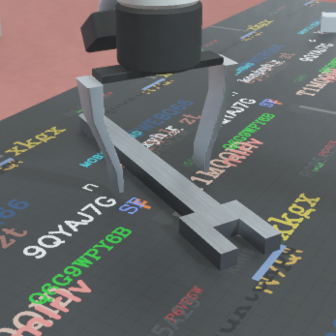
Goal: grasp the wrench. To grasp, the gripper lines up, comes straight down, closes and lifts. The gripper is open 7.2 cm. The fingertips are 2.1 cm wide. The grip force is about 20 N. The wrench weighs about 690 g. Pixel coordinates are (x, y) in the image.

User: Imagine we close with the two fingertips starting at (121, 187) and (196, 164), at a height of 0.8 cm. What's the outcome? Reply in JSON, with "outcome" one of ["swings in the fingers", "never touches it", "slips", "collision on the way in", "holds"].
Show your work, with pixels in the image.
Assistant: Way in: clear.
The fingers overlap it by 0.5 cm from their tips.
Width at the pads: 2.2 cm
Once gripped, the pads press on it head-on.
Weight: about 690 g
Center of mass: (160, 177), 0.1 cm horizontally from the middle of where it's gripped
The pads can hold that.
Answer: {"outcome": "holds"}
